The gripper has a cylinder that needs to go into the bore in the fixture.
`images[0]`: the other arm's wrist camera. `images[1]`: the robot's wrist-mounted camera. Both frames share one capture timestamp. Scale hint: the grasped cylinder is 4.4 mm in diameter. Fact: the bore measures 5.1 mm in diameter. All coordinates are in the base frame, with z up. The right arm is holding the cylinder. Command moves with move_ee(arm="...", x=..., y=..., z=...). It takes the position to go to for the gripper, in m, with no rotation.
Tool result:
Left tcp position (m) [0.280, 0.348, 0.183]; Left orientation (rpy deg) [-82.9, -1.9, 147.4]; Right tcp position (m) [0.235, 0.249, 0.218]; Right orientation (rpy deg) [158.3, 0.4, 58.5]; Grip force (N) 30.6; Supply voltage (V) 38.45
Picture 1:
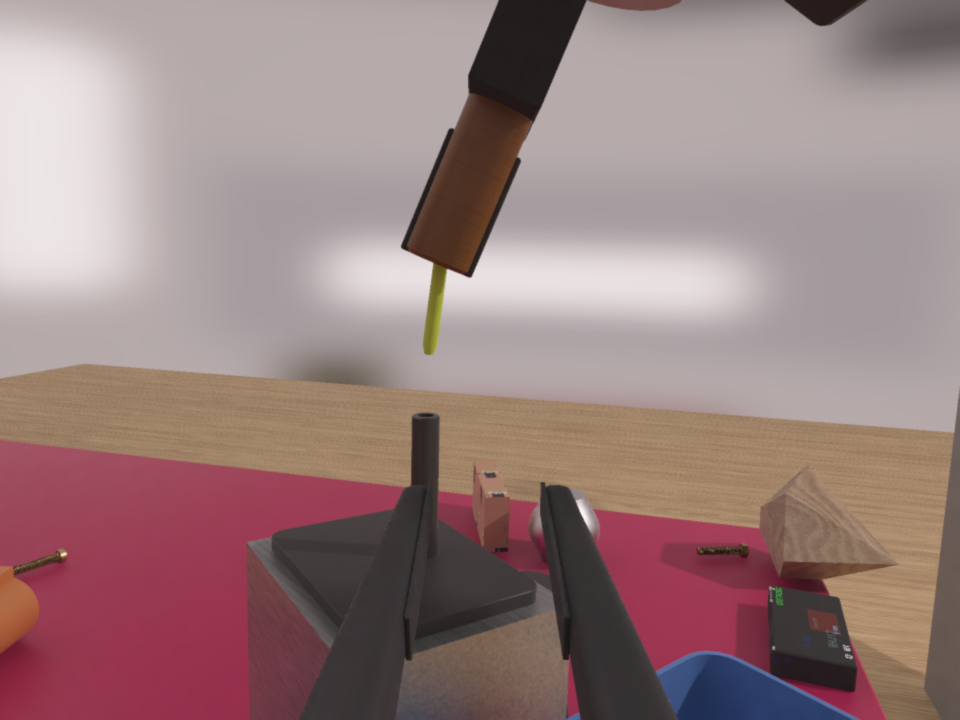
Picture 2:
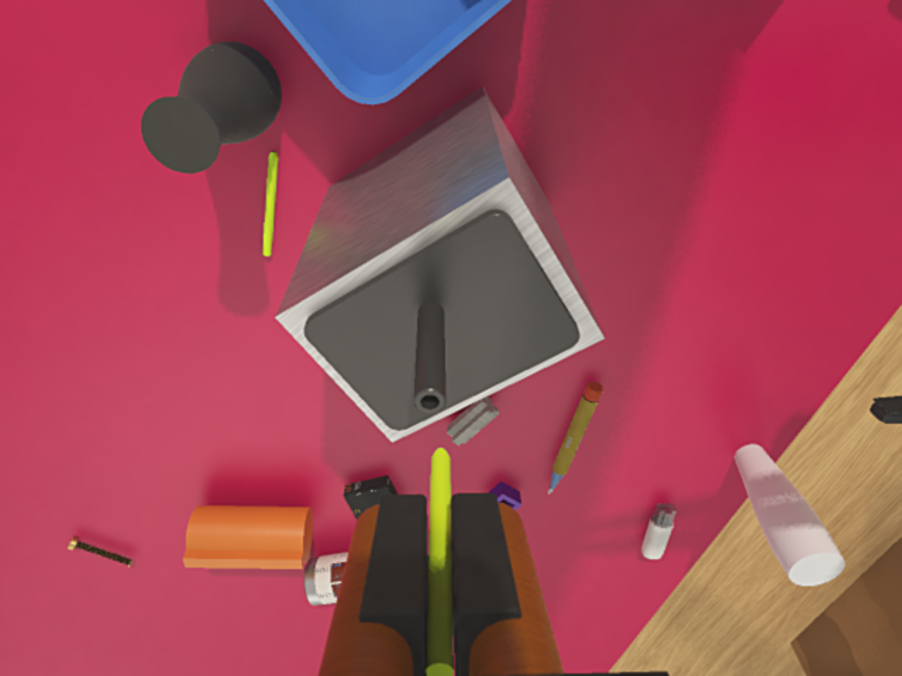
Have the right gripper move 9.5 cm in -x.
move_ee(arm="right", x=0.140, y=0.249, z=0.218)
